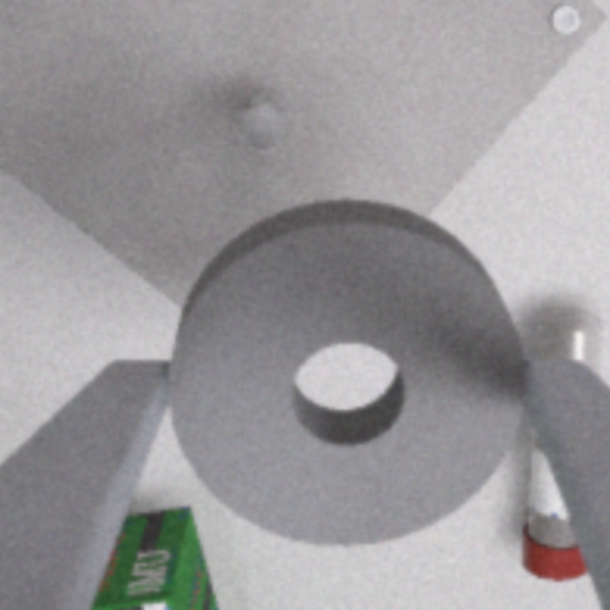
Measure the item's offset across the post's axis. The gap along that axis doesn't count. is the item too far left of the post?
no
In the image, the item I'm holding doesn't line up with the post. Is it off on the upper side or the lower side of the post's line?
lower
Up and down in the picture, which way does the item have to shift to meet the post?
Up
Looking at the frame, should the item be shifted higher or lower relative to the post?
Higher
